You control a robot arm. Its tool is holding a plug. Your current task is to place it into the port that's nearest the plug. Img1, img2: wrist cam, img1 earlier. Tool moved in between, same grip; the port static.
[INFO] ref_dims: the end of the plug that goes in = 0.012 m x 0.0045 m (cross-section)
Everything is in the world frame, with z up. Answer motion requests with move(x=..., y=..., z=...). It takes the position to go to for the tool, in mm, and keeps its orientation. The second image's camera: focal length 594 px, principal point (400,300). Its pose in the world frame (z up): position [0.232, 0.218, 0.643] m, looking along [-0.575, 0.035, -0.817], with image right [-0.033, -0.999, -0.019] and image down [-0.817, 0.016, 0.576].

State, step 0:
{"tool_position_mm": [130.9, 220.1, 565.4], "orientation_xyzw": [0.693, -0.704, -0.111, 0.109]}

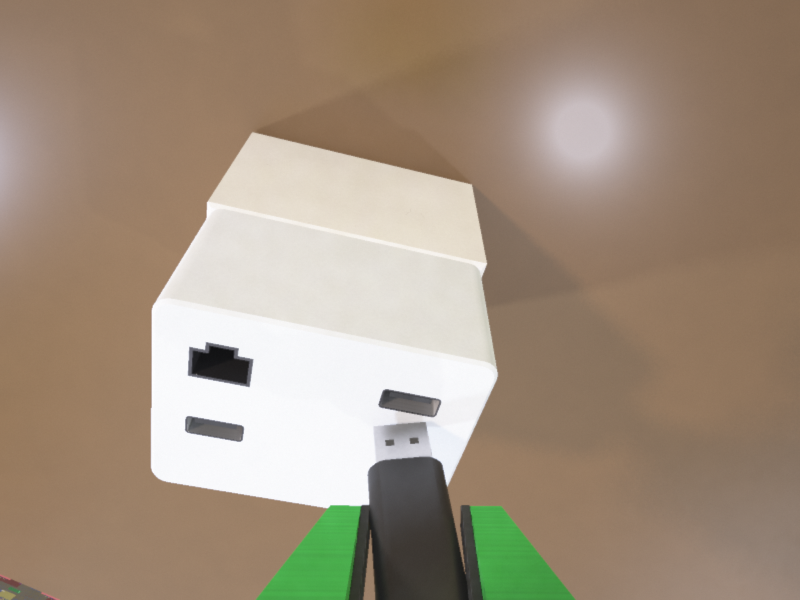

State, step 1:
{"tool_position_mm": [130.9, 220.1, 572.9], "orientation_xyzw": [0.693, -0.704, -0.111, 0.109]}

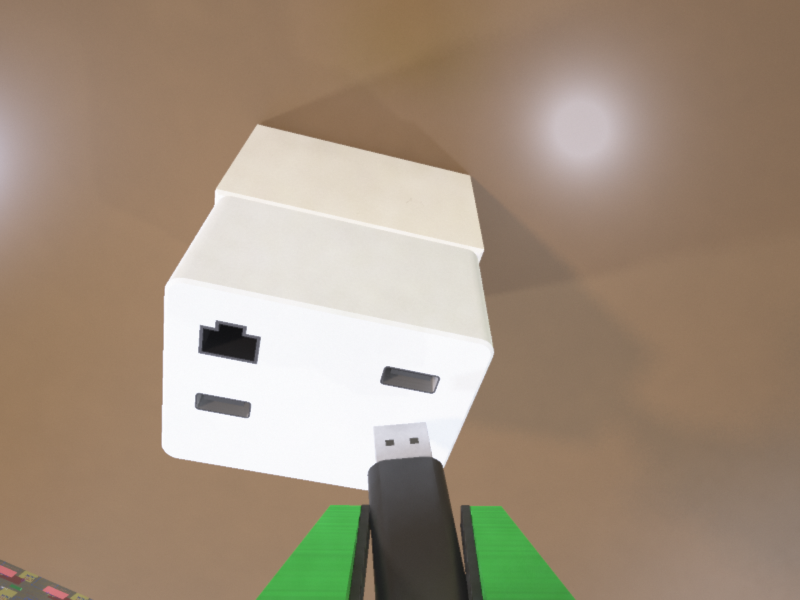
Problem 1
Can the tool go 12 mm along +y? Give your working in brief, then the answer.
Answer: Now at [130.9, 220.1, 572.9]
Move by [0.0, 12.0, 0.0]
x: 130.9 + 0.0 = 130.9
y: 220.1 + 12.0 = 232.1
z: 572.9 + 0.0 = 572.9
Final answer: move(x=130.9, y=232.1, z=572.9)

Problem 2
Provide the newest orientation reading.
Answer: [0.693, -0.704, -0.111, 0.109]

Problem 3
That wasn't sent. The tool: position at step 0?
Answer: [130.9, 220.1, 565.4]
